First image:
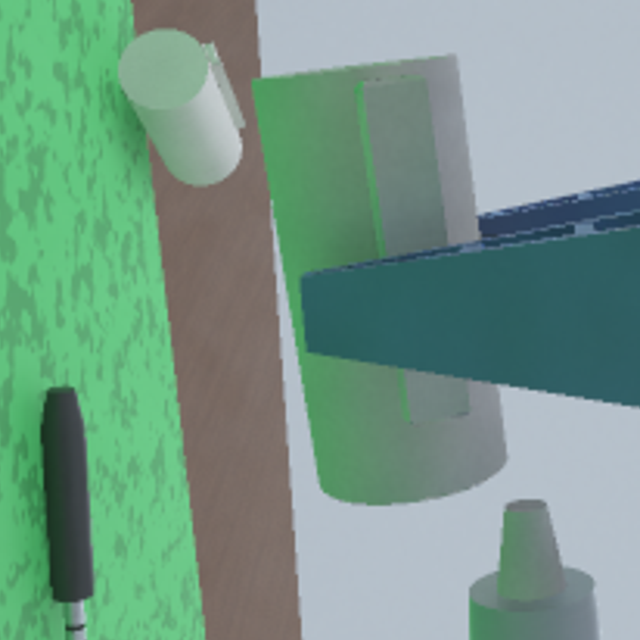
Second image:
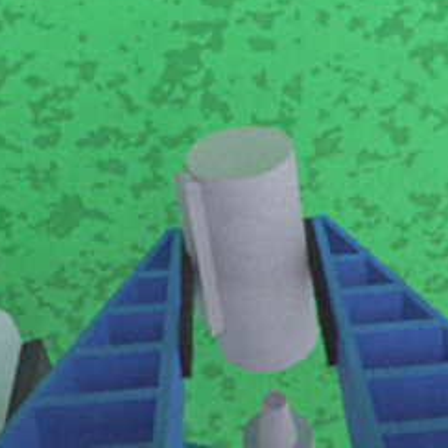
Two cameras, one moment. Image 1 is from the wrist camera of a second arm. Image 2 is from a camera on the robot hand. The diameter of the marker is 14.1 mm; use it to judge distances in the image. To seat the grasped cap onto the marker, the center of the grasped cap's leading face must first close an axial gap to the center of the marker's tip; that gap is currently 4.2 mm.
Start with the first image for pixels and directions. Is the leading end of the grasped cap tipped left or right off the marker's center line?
right

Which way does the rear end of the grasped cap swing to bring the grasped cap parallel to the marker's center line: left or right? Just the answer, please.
right
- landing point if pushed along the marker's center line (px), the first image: (417, 511)
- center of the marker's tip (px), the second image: (274, 400)
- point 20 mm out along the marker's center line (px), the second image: (267, 308)
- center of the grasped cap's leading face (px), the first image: (414, 471)
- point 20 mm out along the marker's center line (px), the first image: (511, 304)
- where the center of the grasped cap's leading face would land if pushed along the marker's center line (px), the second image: (268, 353)
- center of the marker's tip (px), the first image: (525, 505)
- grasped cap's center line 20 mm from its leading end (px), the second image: (253, 244)
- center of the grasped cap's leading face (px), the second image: (267, 335)
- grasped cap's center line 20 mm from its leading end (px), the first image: (384, 271)

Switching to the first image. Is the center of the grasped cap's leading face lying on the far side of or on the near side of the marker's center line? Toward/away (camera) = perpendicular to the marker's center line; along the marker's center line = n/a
far side

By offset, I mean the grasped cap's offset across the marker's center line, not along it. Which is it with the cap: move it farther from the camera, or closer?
Move it closer to the camera, 1.1 mm.

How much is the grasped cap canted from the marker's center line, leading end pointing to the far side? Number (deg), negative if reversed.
3

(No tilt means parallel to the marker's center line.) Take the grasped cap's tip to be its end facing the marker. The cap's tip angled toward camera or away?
away

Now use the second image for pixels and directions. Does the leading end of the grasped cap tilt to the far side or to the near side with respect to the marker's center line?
near side
